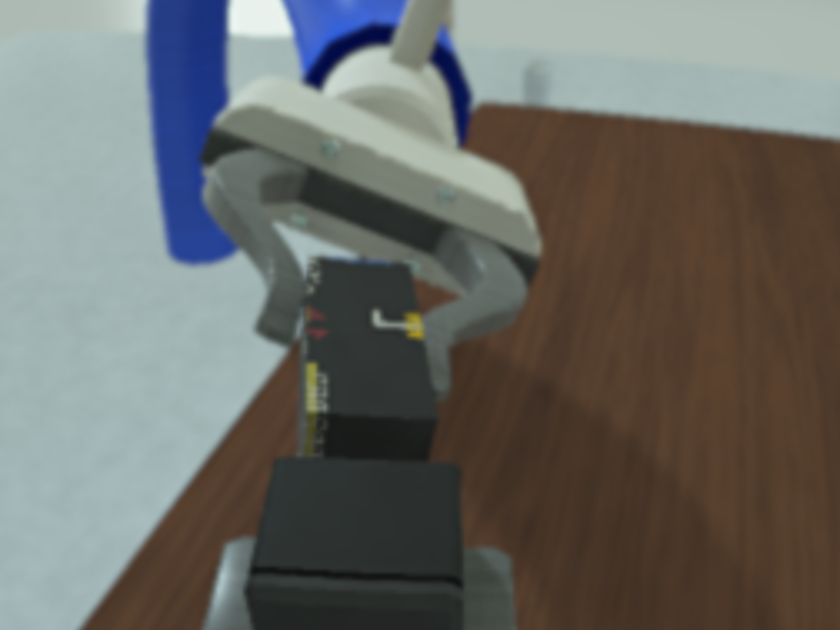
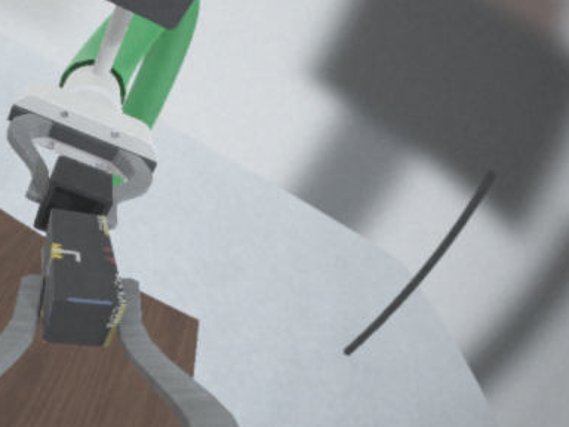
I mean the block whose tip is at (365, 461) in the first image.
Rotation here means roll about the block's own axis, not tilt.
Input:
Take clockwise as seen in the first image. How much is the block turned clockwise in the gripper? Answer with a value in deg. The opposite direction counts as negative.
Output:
-14
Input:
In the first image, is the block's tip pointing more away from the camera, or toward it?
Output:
toward
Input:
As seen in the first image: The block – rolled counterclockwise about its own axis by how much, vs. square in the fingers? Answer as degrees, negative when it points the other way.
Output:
14
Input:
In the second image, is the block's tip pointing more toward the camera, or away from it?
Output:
away
